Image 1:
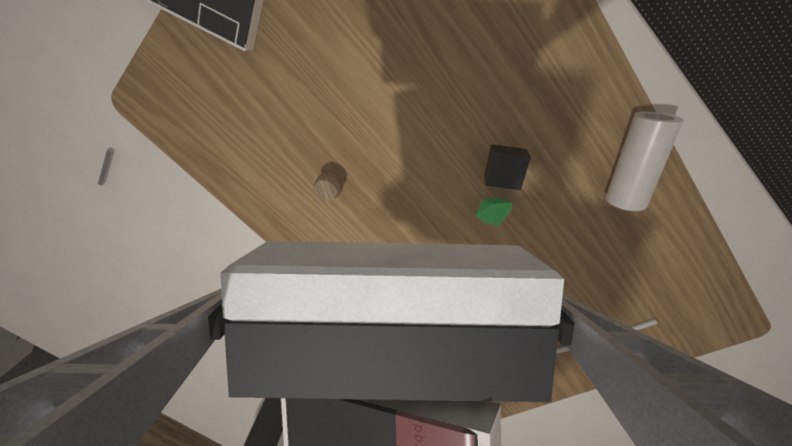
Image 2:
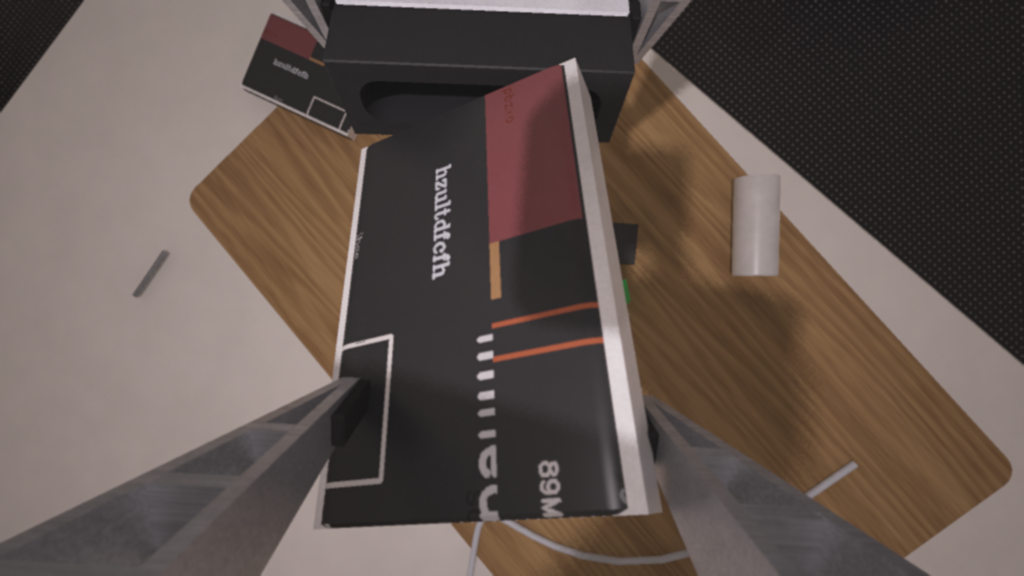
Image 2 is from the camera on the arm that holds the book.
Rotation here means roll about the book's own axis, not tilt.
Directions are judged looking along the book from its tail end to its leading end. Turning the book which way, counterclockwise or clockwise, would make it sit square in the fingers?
clockwise
